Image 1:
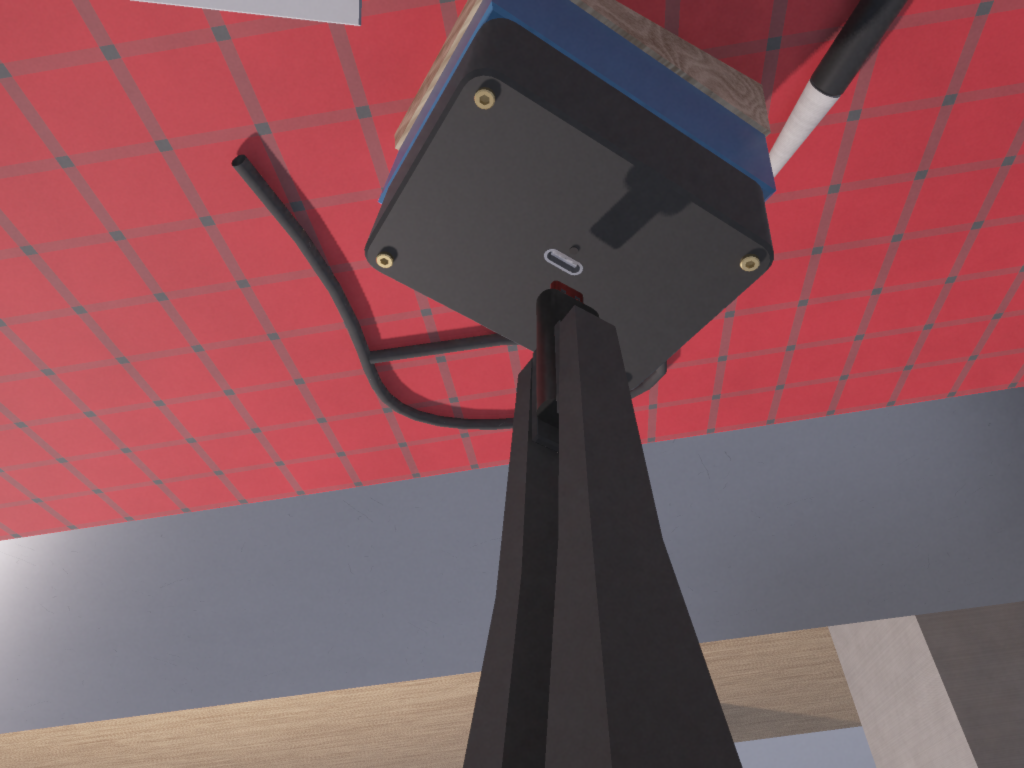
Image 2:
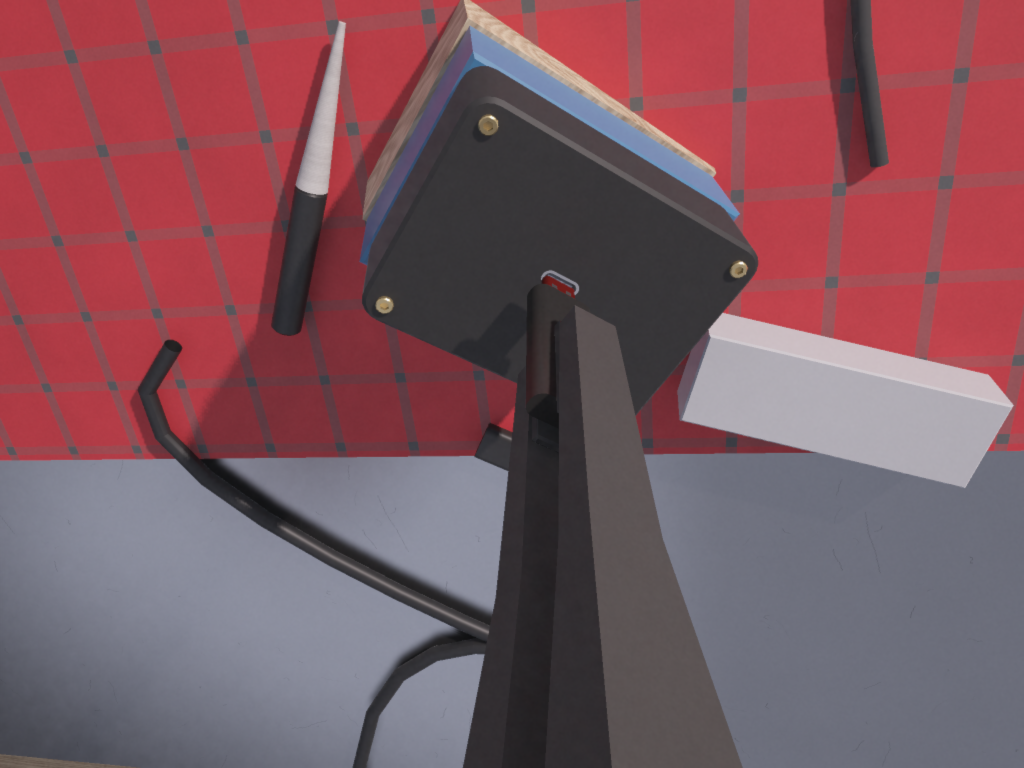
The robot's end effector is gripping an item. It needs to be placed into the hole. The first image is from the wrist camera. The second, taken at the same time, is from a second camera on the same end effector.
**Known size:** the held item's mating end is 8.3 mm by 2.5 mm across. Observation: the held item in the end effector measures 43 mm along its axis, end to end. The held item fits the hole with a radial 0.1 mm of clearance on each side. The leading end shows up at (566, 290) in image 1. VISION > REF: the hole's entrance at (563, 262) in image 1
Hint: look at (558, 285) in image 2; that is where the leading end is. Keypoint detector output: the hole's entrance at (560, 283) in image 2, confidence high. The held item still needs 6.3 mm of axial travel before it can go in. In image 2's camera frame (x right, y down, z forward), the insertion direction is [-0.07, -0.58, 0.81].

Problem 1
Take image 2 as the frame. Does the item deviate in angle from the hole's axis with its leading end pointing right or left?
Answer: right
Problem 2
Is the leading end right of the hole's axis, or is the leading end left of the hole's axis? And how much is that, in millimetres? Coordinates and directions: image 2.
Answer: 0.6 mm left
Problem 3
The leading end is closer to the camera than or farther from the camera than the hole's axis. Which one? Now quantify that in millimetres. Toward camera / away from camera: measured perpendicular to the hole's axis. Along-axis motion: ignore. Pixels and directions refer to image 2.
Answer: 3.2 mm closer
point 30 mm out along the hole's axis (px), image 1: (553, 353)
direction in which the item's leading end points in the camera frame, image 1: [0.02, -0.66, 0.75]
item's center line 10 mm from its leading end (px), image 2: (559, 311)
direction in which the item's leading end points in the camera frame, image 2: [0.02, -0.66, 0.75]
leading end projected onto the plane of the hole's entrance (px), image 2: (554, 272)
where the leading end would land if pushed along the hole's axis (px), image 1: (568, 272)
